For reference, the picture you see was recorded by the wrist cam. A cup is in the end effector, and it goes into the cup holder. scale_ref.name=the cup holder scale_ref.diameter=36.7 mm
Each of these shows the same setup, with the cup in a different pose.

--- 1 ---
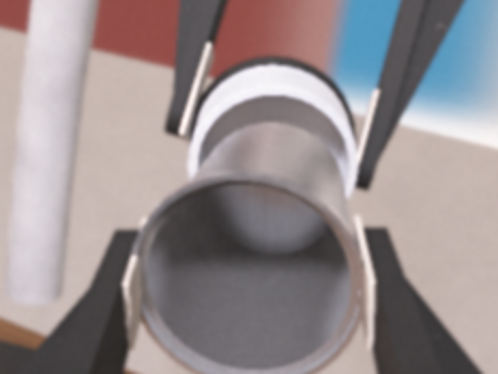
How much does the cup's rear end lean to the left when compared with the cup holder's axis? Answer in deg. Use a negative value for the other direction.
6
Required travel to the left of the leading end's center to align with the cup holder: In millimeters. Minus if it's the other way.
-0.2
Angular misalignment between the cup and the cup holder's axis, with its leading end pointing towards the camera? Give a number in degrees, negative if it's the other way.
-2
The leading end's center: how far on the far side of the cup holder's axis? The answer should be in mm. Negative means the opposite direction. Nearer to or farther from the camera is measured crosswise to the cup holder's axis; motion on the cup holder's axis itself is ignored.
-4.0
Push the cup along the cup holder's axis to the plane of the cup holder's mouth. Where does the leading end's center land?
[272, 151]
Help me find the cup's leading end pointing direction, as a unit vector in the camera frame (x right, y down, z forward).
[0.13, -0.32, 0.94]

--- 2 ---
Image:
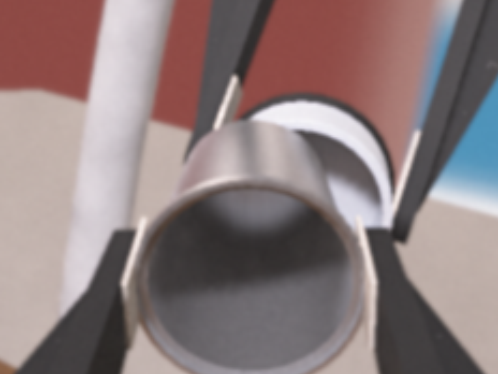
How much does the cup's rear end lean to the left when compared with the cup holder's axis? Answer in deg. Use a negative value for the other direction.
-7
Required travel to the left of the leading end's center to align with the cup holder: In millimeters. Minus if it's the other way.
-10.5
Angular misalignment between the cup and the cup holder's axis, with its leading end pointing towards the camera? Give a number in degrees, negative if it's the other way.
4
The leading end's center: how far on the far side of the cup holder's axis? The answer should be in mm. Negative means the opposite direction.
-3.4
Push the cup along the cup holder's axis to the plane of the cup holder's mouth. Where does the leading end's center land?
[254, 184]
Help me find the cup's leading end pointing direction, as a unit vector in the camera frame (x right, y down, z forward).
[0.02, -0.35, 0.94]

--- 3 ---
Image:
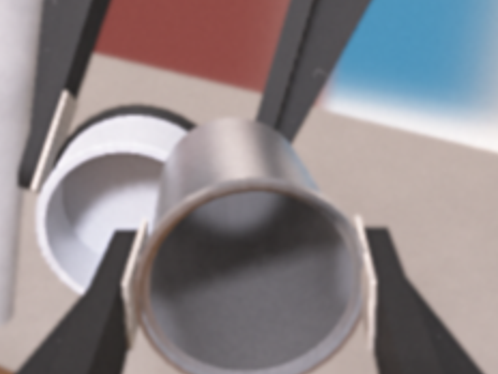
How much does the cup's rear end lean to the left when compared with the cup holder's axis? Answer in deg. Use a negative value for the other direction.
-7
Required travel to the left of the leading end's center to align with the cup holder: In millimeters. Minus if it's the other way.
19.8
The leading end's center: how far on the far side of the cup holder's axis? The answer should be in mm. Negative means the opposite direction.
-16.7
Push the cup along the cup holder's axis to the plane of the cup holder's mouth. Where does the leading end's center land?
[232, 181]
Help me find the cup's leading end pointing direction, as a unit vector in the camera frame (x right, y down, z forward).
[-0.10, -0.37, 0.92]

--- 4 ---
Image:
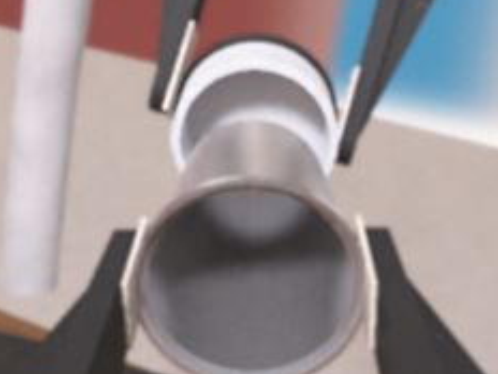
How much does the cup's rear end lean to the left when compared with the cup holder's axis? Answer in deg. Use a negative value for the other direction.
0
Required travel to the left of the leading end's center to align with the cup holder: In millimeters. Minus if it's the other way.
0.0
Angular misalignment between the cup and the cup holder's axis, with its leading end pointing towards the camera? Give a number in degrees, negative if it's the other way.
0
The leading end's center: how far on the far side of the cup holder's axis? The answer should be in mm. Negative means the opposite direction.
0.0
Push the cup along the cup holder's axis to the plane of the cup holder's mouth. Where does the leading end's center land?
[254, 142]
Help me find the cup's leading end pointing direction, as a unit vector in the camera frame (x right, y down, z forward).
[0.02, -0.35, 0.94]
